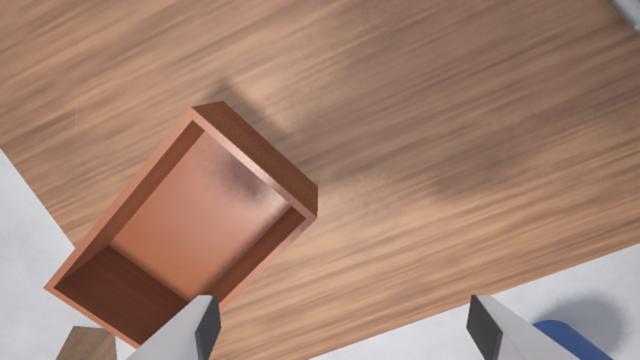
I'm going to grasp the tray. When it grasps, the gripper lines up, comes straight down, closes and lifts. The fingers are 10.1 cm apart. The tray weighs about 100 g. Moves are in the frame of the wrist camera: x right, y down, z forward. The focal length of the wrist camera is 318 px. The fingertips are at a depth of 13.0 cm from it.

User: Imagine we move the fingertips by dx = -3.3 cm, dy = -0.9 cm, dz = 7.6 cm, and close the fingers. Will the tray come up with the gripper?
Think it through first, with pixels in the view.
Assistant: Open fingertips: (205, 248) and (362, 248)
Their height above the table: 1.8 cm
Way in: clear.
The fingers overlap it by 3.3 cm from their tips.
Width at the pads: 1.8 cm
Once gripped, the pads press on it head-on.
Weight: about 100 g
Center of mass: (197, 228), 4.1 cm horizontally from the middle of where it's gripped
The pads can hold that.
Answer: Yes.

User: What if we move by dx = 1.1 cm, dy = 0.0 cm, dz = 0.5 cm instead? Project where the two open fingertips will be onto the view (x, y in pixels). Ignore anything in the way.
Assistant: (250, 306) and (490, 306)

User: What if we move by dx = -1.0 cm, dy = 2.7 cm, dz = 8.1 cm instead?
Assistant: (243, 301) and (395, 301)

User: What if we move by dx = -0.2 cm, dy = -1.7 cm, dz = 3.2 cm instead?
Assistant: (236, 252) and (435, 252)

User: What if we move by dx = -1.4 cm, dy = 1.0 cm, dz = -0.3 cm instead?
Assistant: (183, 337) and (436, 338)

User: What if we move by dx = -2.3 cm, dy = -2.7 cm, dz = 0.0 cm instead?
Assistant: (163, 244) and (411, 244)

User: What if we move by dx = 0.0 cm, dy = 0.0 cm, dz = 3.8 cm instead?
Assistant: (242, 281) and (434, 281)
